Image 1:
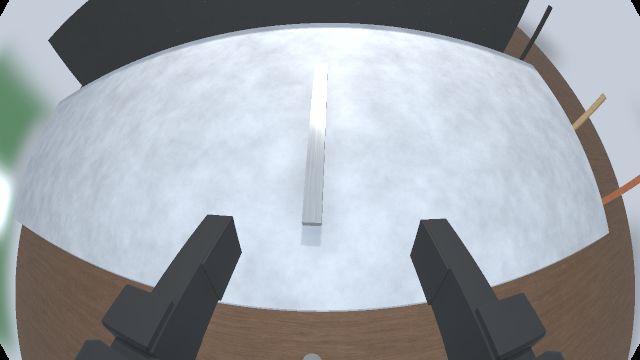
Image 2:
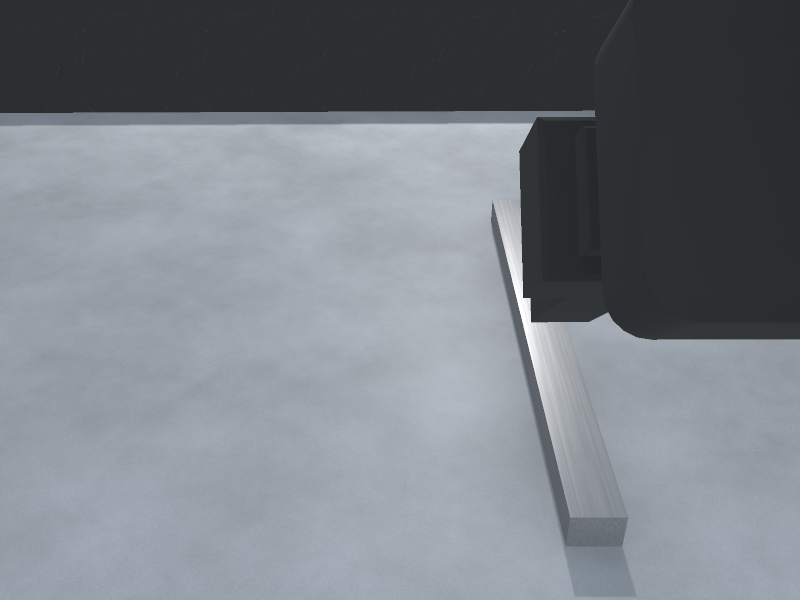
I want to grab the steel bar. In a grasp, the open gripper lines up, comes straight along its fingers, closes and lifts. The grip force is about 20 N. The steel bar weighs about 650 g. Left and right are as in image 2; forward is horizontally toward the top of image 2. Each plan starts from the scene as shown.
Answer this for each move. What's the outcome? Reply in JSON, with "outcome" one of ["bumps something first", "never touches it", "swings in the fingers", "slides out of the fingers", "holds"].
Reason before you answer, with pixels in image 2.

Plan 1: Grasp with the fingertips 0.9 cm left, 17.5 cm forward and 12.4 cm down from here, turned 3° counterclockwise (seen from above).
Open fingertips: (472, 319) and (650, 314)
Their height above the table: 1.4 cm
Way in: clear.
The fingers overlap it by 1.5 cm from their tips.
Width at the pads: 2.0 cm
Once gripped, the pads press on it head-on.
Weight: about 650 g
Center of mass: (540, 328)
The pads can hold that.
Answer: {"outcome": "holds"}

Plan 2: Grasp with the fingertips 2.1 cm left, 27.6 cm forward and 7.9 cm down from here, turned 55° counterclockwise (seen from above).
Open fingertips: (483, 179) and (555, 130)
Their height above the table: 5.9 cm
Way in: clear.
Between the pads: nothing. They close 4.6 cm to the side of it.
Answer: {"outcome": "never touches it"}

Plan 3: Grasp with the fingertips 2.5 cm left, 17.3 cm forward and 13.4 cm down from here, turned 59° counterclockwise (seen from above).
Open fingertips: (491, 382) and (560, 296)
Their height above the table: 0.4 cm
Way in: a finger hits the steel bar at (554, 385).
Answer: {"outcome": "bumps something first"}

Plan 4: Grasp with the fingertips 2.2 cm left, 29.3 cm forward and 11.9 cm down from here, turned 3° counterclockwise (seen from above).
Open fingertips: (437, 205) and (582, 202)
Their height above the table: 1.9 cm
Way in: clear.
The fingers overlap it by 0.7 cm from their tips.
Width at the pads: 2.1 cm
Once gripped, the pads press on it about 5° from head-on.
Weight: about 650 g
Center of mass: (540, 328)
That's more twist than the pads can resist.
Answer: {"outcome": "swings in the fingers"}

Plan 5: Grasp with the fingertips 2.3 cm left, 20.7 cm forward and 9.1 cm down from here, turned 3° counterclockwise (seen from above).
Open fingertips: (444, 228) and (618, 225)
Their height above the table: 4.7 cm
Way in: clear.
Between the pads: nothing. They close 3.1 cm to the side of it.
Answer: {"outcome": "never touches it"}
